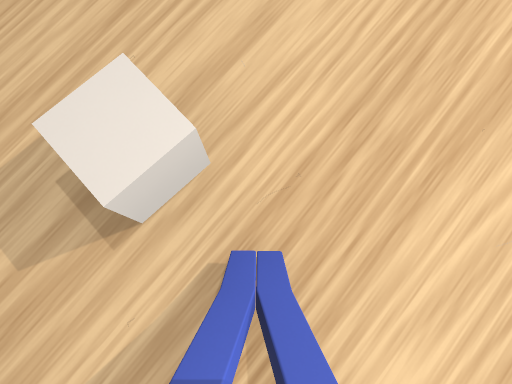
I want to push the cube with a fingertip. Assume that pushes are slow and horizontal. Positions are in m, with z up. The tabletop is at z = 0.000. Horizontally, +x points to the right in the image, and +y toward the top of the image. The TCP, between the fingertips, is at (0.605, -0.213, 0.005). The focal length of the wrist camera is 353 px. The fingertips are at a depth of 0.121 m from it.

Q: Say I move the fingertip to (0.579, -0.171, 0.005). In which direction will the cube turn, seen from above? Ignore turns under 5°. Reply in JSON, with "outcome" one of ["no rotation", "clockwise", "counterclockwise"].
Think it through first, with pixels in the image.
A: The push goes from (256, 261) to (187, 145).
In the image, it goes mostly up.
The center of mass is at (133, 146). Projected to the push's height, it's at (144, 157).
The push's line passes right of the center of mass.
Pushing up, right of the center of mass, turns it counterclockwise.
Answer: {"outcome": "counterclockwise"}
